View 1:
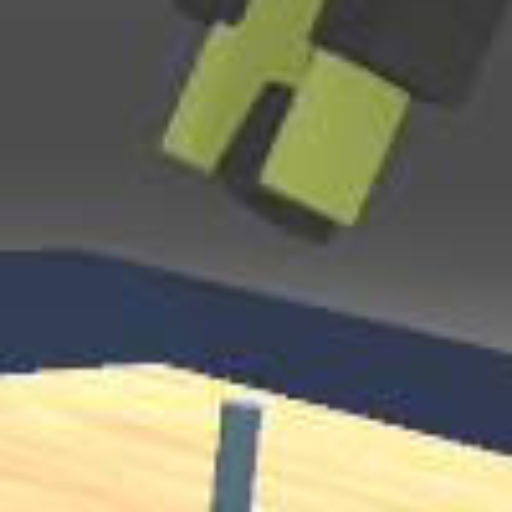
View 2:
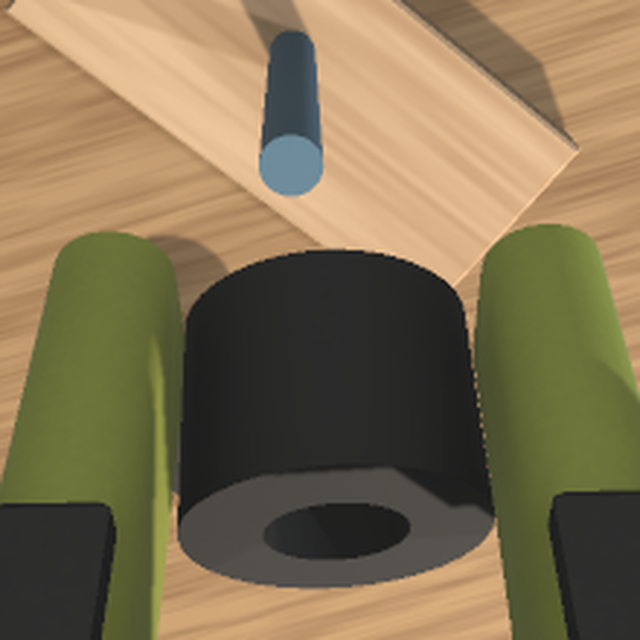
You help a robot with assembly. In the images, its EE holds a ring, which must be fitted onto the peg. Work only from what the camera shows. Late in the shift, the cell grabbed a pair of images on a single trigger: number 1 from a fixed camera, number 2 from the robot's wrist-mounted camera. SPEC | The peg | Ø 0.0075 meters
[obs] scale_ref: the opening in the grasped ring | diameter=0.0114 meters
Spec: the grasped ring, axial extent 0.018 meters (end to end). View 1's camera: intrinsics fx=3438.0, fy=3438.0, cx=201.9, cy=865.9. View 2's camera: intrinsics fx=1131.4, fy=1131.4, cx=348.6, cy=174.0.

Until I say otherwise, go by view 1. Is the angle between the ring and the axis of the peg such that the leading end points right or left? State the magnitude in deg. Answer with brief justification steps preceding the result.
Leading end at (268, 207)
10 mm back along its center line: (297, 160)
If it were straight, that would be at (274, 151)
The difference has a component of 24.1 px right
At about 5.61 px/mm, that's 24.1 / 5.61 = 4.3 mm
Its back end leans asin(4.3 / 10) = 25° that way, so its leading end points left
So: 25 deg left
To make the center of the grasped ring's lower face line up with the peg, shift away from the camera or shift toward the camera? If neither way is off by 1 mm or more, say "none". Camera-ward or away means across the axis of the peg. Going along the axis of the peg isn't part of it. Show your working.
View 1: leading end at (268, 207), peg at (242, 402)
View 2: leading end at (325, 328), peg at (291, 166)
Let g be the gap along the axis, d the offset away from view 1's camera, and s the offset to the right in view 1
s ≈ 1.0 mm
In view 1 it looks 34.7 mm out along the axis: 0.98 g + 0.18 d = 34.7
In view 2 it looks 3.2 mm across the axis (right is positive): 0.86 d - 0.5 s = 3.2
Solving: g = 34.6 mm, d = 4.3 mm
So: toward
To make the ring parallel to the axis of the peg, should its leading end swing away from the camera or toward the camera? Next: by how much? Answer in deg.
19 deg away
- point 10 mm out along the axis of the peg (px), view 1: (248, 347)
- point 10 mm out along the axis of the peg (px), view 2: (290, 196)
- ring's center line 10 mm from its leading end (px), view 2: (331, 433)
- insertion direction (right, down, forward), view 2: [-0.04, -0.33, 0.94]
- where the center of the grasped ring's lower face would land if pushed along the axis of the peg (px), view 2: (318, 191)
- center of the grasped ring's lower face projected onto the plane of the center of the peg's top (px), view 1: (248, 398)
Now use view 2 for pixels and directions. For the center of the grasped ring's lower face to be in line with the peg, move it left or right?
left
